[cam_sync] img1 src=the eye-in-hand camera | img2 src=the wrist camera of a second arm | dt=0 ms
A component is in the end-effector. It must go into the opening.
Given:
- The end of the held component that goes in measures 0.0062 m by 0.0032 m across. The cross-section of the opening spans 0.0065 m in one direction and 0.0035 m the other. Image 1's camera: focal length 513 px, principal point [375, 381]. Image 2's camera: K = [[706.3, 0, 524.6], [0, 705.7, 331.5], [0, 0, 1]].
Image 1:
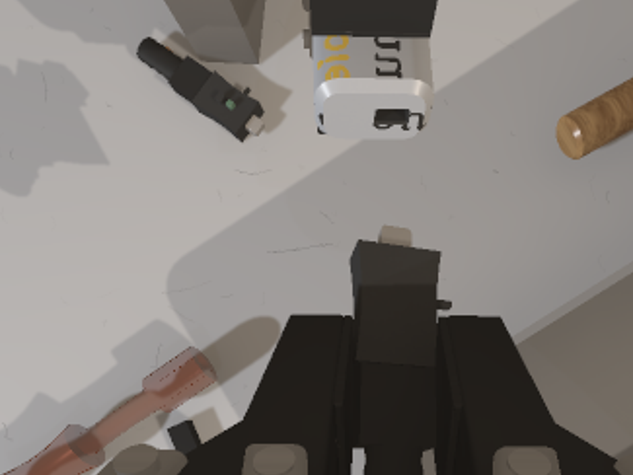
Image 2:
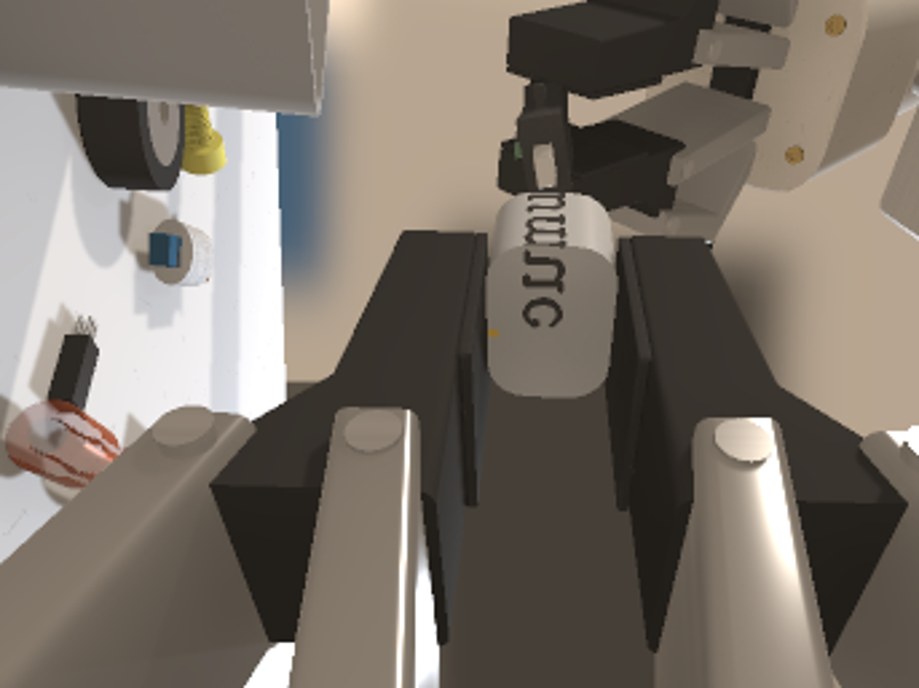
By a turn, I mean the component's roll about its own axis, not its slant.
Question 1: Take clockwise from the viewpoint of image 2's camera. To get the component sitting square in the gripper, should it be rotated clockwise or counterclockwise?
clockwise

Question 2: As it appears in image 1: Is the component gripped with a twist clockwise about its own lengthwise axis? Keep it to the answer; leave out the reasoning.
yes

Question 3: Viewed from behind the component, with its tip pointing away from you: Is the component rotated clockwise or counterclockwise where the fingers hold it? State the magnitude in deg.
clockwise, 15°
